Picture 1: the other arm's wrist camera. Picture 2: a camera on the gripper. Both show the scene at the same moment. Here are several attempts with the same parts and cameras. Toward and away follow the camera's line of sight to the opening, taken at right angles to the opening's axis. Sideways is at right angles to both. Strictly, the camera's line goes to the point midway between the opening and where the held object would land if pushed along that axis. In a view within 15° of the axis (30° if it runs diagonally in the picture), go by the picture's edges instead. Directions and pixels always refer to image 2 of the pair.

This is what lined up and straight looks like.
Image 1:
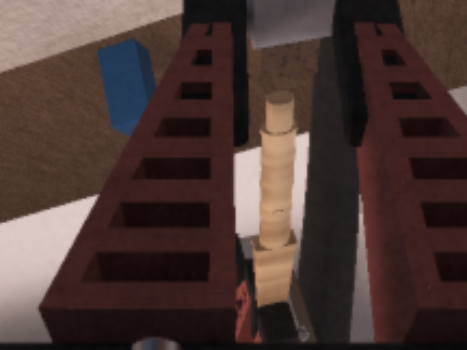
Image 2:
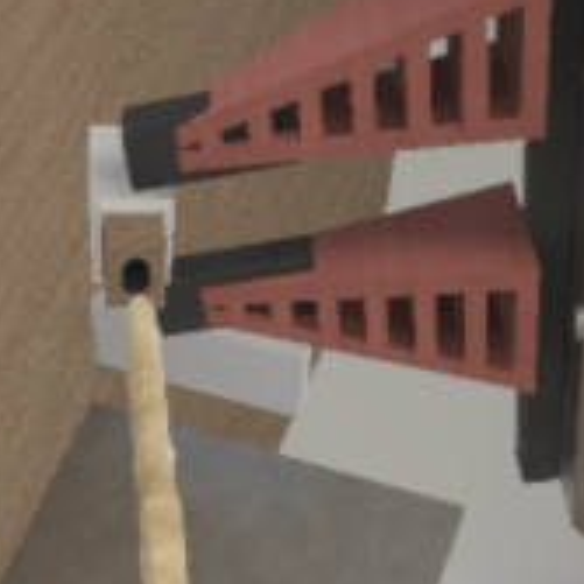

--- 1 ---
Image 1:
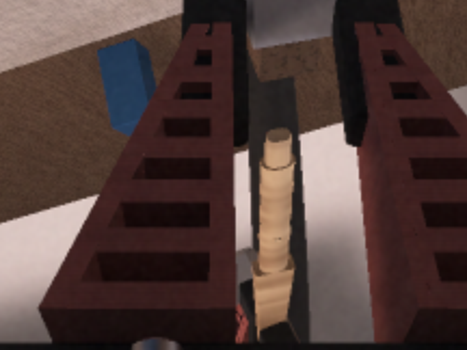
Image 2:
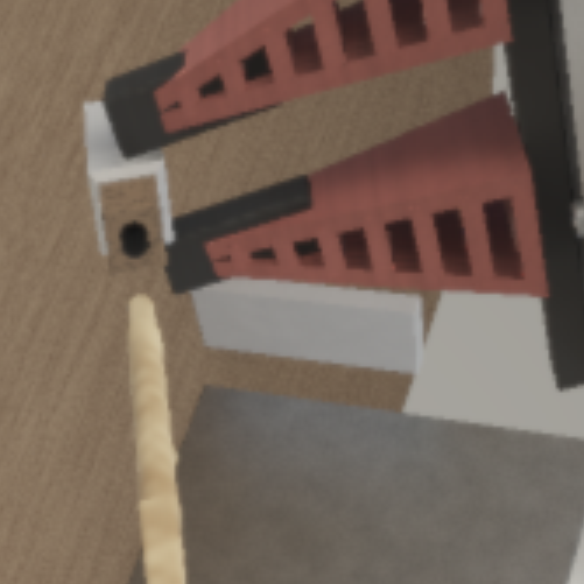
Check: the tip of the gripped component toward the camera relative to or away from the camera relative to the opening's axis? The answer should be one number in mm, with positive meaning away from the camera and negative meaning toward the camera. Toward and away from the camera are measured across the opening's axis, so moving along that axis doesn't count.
0
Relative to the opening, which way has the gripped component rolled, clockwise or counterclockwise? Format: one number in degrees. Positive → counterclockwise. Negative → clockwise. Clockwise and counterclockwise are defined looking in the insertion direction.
0
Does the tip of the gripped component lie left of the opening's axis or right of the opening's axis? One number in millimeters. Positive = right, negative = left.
0
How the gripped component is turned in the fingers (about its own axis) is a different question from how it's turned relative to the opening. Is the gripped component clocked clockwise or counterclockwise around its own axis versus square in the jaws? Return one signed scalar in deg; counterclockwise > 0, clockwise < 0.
+9
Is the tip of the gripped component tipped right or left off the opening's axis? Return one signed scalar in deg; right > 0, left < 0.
0
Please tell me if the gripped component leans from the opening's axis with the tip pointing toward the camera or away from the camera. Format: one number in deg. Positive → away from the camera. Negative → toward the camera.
0
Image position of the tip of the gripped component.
(141, 311)

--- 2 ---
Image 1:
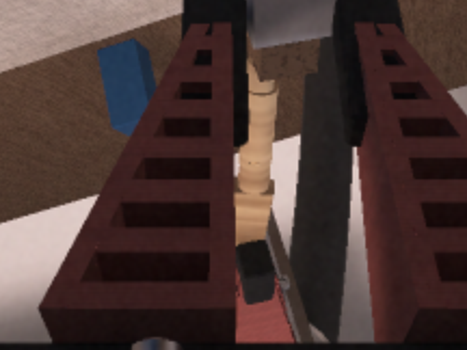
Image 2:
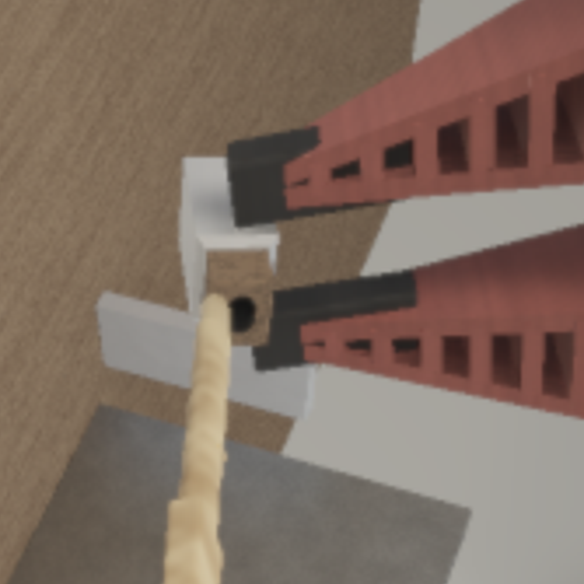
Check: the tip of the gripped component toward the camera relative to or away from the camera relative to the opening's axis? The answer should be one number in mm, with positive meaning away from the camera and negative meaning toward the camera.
-3
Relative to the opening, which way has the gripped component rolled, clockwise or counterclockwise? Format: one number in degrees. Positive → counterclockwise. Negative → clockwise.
+18
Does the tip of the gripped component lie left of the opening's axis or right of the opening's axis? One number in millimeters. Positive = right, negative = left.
-3
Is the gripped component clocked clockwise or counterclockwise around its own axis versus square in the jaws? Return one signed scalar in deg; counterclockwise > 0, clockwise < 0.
+18
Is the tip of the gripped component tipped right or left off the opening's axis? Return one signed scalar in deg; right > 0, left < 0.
+8
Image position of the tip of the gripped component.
(215, 310)

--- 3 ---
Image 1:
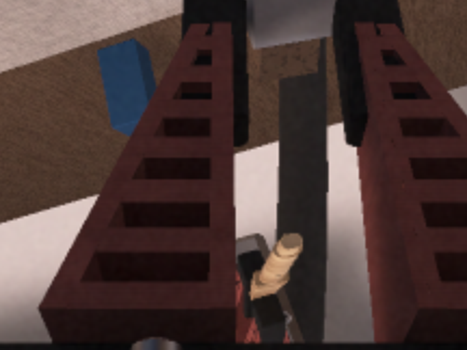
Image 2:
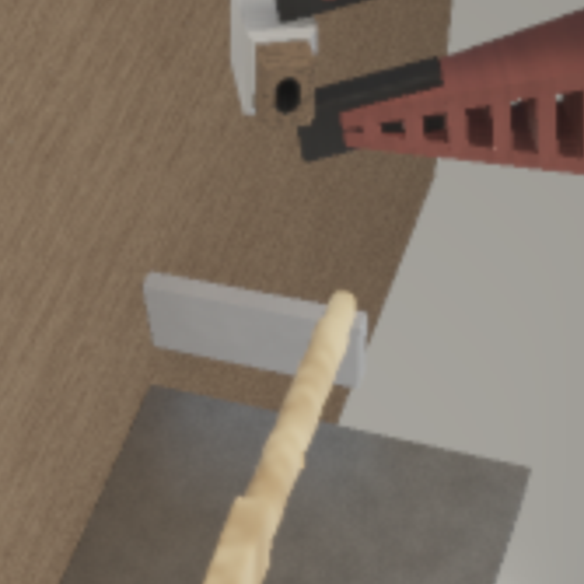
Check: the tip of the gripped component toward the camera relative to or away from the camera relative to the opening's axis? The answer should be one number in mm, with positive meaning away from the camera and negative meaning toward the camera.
+4
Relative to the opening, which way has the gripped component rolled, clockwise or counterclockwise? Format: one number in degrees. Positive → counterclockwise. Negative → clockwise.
+1
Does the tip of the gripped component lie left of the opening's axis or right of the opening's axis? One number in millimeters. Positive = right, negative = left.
-1
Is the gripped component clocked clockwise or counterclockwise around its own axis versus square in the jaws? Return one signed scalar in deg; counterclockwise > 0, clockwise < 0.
+5
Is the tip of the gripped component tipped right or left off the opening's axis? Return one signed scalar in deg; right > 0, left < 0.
+20
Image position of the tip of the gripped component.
(342, 307)

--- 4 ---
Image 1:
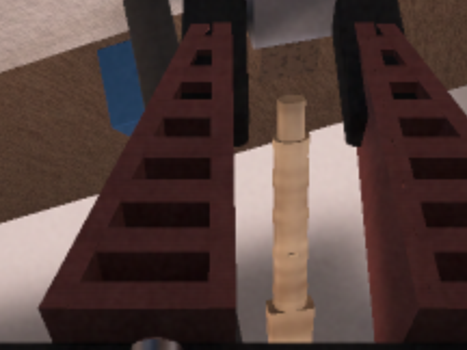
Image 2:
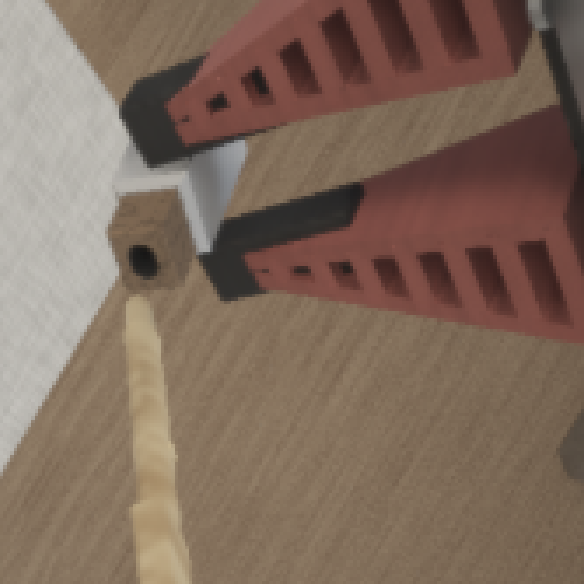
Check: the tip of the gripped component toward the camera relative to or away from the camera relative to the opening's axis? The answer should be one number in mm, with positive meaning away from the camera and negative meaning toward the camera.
+1
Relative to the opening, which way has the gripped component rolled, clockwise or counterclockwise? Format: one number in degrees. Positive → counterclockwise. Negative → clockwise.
+2
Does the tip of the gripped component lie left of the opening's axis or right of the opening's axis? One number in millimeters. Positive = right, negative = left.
+2
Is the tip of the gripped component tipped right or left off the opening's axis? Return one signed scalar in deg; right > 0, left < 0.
-14
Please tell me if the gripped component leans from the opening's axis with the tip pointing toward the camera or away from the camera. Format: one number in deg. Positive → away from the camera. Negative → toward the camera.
+15
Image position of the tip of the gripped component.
(139, 311)

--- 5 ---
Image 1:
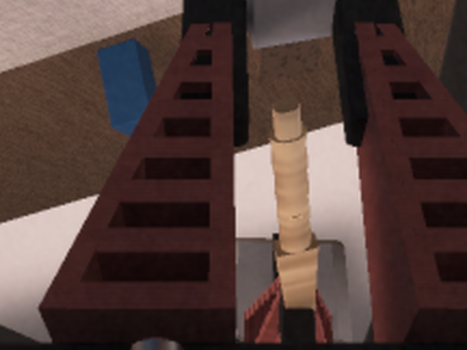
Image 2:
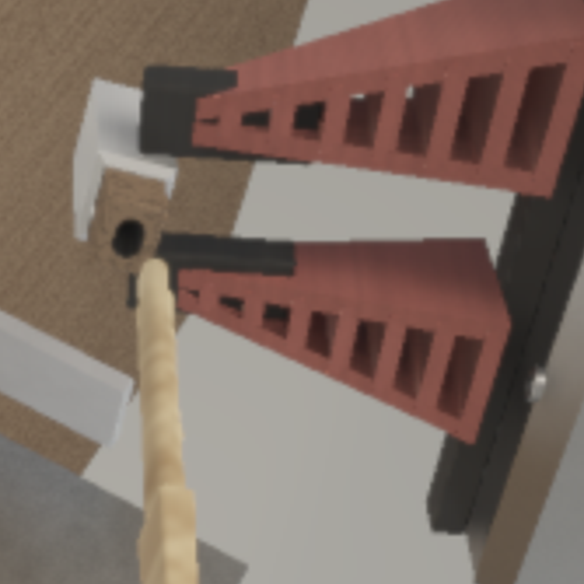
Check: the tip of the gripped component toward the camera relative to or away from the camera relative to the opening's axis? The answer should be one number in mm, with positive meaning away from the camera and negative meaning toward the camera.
+1
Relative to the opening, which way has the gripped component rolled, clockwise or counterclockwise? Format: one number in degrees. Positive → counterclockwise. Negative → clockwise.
+1
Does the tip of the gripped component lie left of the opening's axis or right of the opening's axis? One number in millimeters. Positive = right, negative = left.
+3
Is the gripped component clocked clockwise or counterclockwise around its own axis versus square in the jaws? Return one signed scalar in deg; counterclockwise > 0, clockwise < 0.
-13
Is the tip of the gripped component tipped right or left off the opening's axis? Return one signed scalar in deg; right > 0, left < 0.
+2
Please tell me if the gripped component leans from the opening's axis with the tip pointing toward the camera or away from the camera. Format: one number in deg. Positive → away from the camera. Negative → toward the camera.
-4
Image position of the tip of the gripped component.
(152, 274)
